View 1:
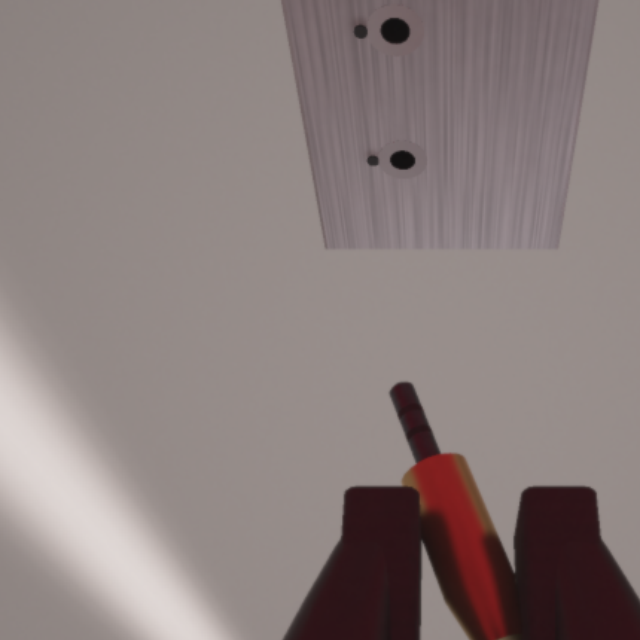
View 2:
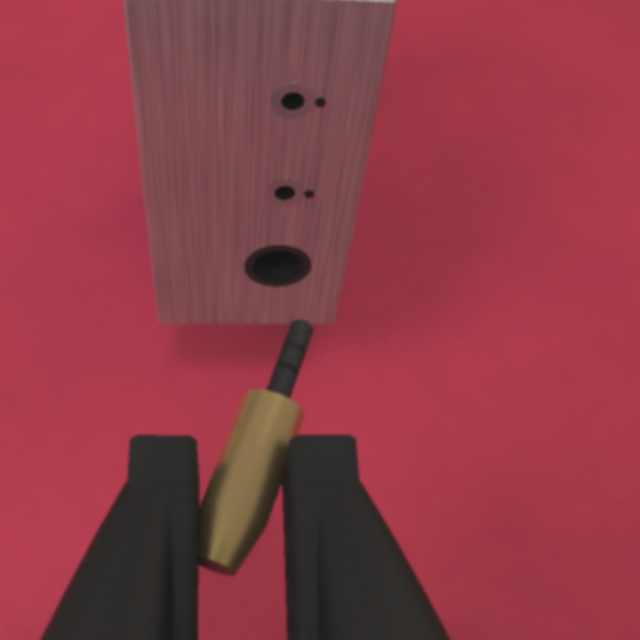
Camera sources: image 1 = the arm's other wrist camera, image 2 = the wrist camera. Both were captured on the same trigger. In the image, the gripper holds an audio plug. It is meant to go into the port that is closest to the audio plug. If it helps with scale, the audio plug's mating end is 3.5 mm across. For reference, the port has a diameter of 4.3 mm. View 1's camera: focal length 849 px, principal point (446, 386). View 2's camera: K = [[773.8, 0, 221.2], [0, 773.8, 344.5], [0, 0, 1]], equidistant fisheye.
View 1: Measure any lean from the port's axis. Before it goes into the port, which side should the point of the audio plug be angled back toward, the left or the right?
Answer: It should be angled back toward the right.
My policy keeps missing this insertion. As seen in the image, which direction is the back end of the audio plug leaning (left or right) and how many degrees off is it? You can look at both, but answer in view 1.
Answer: Right, 19.6 degrees
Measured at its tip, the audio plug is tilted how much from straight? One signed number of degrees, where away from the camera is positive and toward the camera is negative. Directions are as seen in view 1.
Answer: +3.0°
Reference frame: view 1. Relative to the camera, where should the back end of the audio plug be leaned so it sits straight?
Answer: Away from the camera
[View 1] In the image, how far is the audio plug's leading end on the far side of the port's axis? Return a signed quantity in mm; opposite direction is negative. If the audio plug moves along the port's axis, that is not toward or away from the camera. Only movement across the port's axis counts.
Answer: -2.4
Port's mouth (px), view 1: (402, 160)
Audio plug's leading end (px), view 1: (400, 387)
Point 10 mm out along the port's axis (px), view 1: (400, 203)
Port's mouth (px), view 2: (292, 101)
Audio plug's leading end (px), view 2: (303, 324)
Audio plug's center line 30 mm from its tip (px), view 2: (234, 514)
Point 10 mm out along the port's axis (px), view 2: (296, 138)
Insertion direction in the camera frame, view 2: [0.00, -0.85, 0.53]
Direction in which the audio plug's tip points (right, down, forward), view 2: [0.34, -0.81, 0.48]
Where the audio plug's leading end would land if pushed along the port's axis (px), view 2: (286, 110)
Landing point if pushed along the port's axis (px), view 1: (408, 149)
